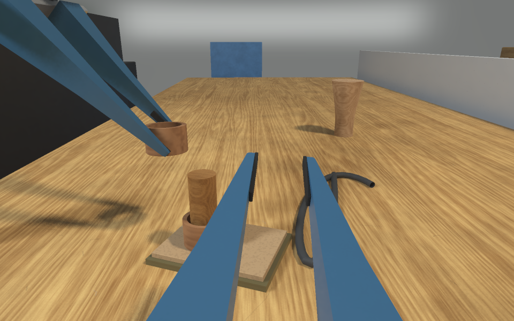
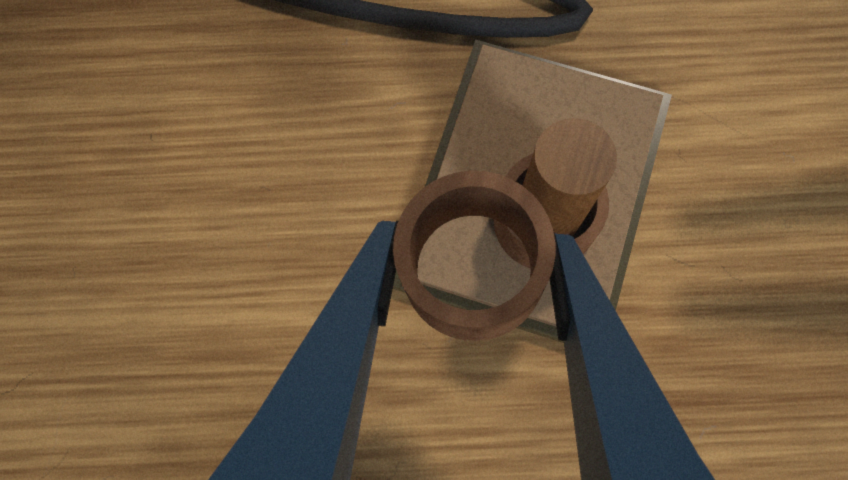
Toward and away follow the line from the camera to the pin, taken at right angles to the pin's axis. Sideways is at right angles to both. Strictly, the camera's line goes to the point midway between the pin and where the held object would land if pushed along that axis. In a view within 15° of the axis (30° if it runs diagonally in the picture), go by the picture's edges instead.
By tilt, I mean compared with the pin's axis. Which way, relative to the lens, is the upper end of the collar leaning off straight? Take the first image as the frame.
Away from the lens
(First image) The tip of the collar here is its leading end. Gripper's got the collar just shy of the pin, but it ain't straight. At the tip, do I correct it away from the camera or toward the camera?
Away
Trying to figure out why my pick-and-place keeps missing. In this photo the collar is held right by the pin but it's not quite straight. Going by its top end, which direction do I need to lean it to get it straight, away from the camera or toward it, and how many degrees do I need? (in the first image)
Toward the camera, 3°
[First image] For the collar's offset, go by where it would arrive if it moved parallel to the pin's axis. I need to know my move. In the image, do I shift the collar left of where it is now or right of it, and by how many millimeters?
Right of it, 21.6 mm
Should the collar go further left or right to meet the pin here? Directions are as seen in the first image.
right
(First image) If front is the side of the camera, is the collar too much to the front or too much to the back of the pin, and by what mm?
Too much to the back, 29.5 mm.
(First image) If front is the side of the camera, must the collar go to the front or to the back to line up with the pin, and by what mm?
To the front, 29.5 mm.
